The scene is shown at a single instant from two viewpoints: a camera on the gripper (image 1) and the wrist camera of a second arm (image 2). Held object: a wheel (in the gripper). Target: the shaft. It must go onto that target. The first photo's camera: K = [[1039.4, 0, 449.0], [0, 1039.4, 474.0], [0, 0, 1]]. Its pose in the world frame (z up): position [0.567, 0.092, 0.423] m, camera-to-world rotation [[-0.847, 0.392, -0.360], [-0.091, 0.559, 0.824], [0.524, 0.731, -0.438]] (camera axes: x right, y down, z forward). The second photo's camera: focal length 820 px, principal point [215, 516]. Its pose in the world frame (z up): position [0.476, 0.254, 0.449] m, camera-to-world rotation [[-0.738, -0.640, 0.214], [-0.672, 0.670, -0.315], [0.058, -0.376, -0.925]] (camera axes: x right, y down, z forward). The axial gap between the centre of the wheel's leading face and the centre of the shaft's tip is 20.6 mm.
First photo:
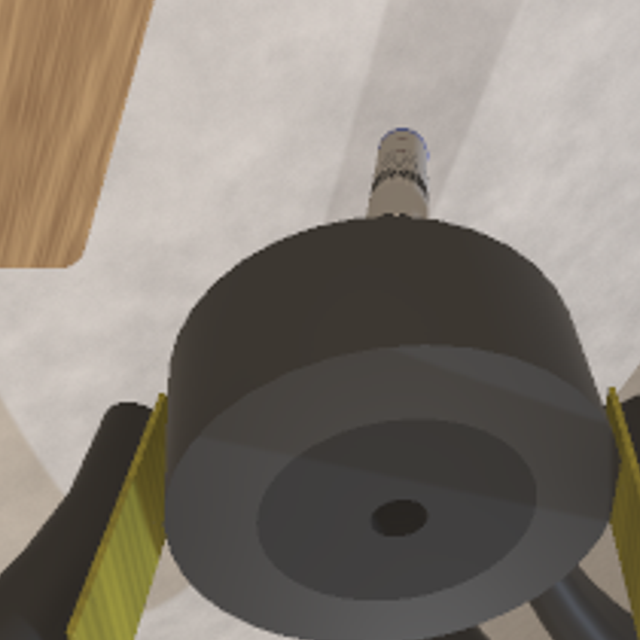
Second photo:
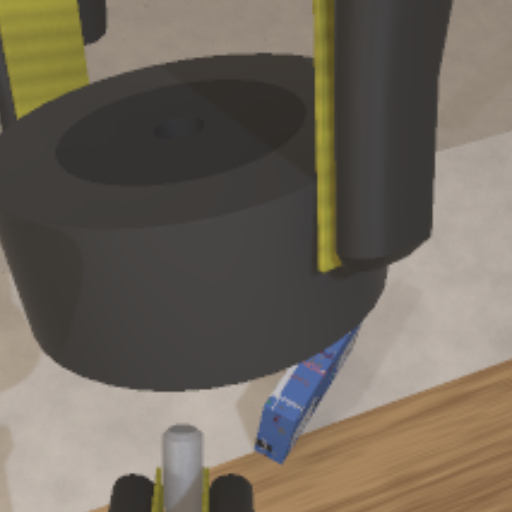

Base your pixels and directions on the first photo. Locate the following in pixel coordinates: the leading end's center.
[377, 385]

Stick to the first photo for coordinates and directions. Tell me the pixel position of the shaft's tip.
[385, 363]

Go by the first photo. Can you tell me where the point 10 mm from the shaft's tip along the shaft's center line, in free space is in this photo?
[383, 390]

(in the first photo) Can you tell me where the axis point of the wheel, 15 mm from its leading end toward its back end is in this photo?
[391, 473]

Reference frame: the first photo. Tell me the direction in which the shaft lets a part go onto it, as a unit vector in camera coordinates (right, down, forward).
[-0.02, -0.47, 0.88]

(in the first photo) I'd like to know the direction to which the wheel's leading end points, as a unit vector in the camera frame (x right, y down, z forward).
[-0.16, -0.74, 0.65]

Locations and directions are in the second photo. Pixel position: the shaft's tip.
[182, 429]

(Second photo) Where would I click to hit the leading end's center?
[205, 284]

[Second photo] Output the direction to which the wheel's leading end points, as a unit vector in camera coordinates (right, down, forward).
[0.14, 0.69, 0.71]

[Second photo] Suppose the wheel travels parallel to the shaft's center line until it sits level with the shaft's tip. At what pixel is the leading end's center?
[206, 420]

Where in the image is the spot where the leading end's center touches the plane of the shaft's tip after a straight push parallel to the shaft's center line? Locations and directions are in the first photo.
[383, 328]

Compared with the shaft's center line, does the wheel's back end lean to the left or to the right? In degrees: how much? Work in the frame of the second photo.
9° left

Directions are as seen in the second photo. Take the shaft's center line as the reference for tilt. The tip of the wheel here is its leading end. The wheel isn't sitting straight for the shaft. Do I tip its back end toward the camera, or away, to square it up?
Away

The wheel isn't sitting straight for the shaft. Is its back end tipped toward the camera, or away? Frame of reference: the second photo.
Toward

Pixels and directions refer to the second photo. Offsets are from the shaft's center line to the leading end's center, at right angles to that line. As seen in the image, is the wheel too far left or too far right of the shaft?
Too far right

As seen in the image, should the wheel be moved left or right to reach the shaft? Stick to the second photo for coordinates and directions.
Left

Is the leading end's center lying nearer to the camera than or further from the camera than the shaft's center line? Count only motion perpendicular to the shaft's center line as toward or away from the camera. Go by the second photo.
further

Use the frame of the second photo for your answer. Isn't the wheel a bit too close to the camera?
No

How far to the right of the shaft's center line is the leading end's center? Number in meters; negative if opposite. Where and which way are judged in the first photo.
-0.0008
